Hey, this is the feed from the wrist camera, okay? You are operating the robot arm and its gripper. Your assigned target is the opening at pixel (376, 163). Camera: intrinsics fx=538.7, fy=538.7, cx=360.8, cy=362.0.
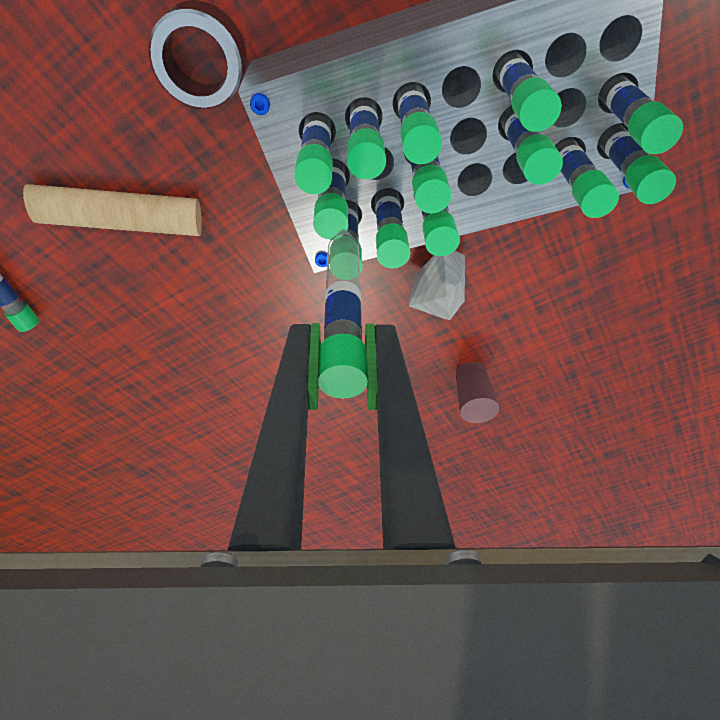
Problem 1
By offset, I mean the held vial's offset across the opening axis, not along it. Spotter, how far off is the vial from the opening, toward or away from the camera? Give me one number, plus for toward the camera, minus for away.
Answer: -2.5 mm

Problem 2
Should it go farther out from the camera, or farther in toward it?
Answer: Farther in toward the camera, 2.5 mm.

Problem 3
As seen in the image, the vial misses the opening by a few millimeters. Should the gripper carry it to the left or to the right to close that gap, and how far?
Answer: To the right, 12.0 mm

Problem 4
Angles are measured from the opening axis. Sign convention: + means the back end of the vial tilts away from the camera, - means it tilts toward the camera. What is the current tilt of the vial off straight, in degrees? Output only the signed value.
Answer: +2
